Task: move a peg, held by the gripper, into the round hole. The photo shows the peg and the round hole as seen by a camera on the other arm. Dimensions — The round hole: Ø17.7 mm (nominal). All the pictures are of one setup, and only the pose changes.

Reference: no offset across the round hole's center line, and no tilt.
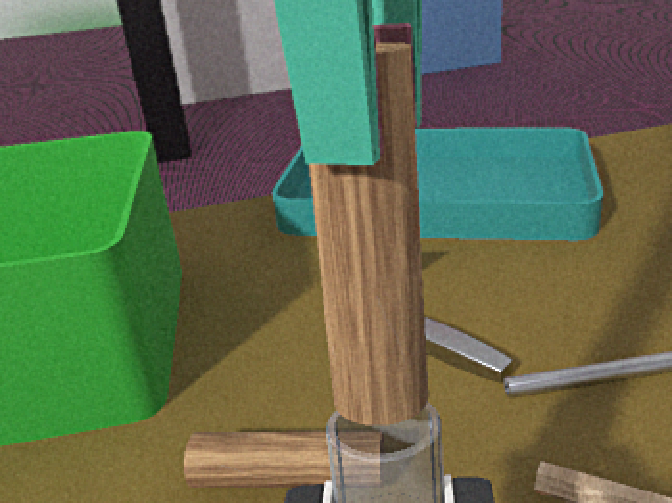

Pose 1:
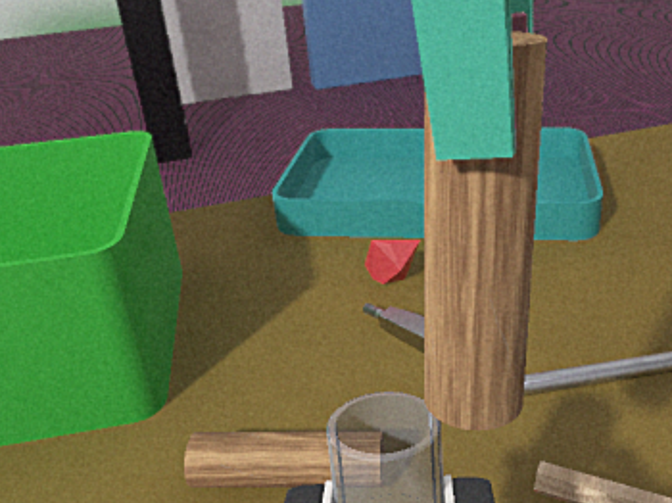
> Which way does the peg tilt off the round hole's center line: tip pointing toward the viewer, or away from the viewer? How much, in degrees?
2.6° away
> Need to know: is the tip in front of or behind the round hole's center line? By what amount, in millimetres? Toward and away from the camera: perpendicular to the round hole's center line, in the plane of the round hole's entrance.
3.4 mm in front
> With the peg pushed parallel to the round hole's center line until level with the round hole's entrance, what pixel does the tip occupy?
x=474, y=430
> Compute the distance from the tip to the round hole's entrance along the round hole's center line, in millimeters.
6.4

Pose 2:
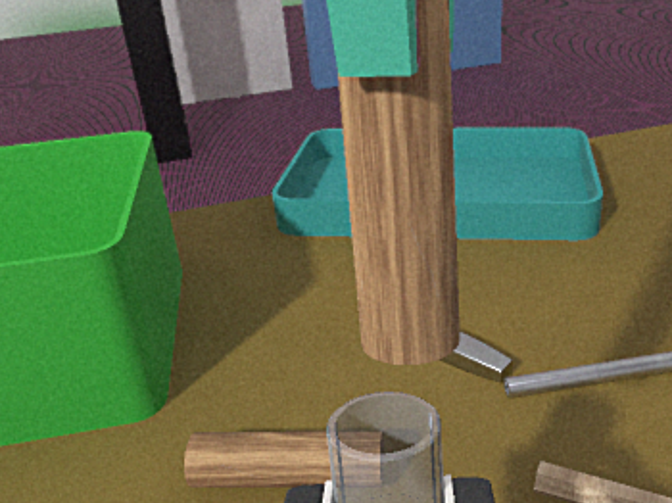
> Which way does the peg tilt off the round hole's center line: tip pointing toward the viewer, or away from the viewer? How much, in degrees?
0.0°
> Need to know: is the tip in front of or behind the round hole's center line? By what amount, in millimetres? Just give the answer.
1.4 mm in front
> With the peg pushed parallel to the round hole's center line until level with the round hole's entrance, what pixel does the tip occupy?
x=415, y=424
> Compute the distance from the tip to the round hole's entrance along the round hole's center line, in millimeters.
17.2
